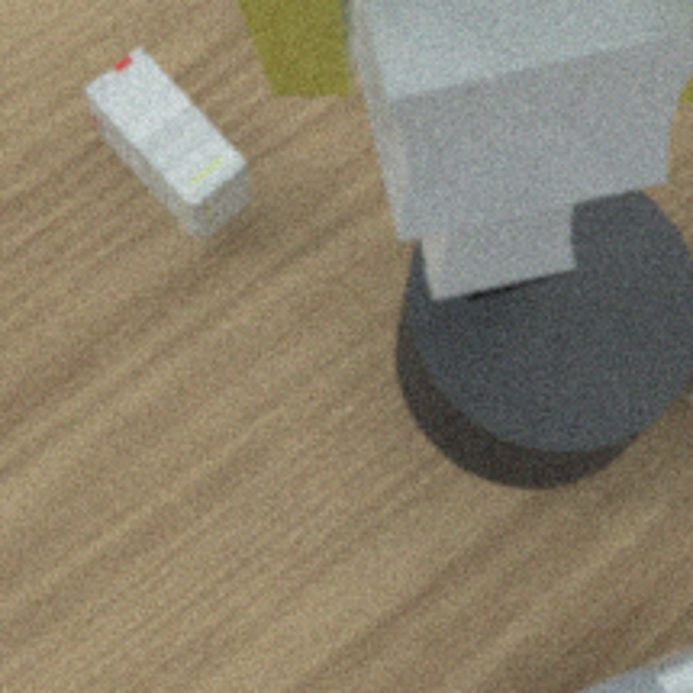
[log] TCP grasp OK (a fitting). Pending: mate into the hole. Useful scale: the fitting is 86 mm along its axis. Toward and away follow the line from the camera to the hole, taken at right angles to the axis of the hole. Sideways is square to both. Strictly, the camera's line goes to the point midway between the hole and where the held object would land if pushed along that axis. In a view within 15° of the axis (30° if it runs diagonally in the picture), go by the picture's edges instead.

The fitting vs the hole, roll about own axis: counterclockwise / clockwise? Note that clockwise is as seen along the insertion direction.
clockwise

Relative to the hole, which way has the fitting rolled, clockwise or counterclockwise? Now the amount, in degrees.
clockwise, 7 degrees

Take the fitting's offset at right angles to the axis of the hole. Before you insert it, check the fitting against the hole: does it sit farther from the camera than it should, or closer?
Closer

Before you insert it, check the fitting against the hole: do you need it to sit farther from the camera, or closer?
Farther

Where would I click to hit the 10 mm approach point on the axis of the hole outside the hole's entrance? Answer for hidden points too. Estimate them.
[528, 248]

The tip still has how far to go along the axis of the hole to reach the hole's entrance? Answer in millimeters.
5 mm

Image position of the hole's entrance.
[517, 273]

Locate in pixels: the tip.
[485, 274]

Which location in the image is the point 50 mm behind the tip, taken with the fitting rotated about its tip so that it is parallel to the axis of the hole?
[546, 105]

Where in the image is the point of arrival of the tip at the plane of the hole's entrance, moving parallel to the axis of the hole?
[480, 288]

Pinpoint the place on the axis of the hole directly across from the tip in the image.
[523, 260]

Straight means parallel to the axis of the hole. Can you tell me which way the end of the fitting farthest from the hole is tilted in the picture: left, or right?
Left

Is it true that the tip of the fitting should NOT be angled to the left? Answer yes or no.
no

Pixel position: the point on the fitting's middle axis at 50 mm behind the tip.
[501, 116]

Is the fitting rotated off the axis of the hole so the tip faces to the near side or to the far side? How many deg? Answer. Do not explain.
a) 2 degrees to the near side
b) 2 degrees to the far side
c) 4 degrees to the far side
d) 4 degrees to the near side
c
